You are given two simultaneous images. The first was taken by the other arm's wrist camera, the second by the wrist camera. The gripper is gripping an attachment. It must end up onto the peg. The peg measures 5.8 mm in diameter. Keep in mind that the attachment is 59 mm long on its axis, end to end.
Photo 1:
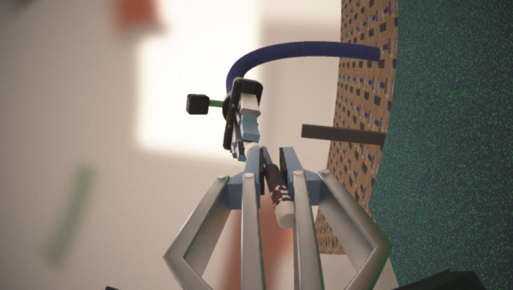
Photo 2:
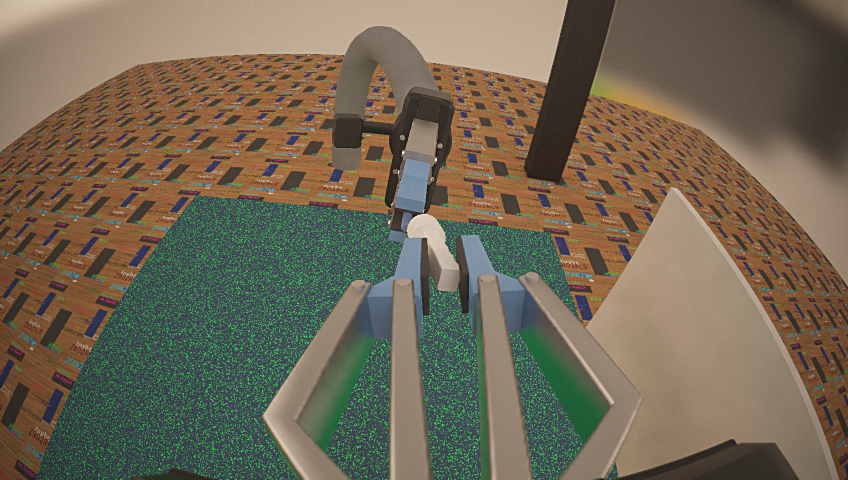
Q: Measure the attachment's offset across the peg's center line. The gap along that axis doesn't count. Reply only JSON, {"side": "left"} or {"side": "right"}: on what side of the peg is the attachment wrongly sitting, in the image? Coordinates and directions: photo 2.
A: {"side": "right"}
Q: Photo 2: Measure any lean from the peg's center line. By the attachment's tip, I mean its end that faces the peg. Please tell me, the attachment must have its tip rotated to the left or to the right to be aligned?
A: To the right.
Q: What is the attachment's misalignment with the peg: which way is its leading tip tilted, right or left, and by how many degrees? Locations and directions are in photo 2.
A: Left, 11 degrees
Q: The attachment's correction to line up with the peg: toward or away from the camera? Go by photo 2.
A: Away
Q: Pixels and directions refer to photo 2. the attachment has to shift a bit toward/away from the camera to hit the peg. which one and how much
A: away, 4 mm
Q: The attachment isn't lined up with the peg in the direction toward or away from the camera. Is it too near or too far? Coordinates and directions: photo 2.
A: Too near
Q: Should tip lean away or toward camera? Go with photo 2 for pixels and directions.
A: toward
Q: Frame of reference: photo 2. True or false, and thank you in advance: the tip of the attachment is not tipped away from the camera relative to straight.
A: False
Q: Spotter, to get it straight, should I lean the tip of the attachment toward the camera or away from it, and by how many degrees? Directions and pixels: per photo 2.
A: Toward the camera, 2°
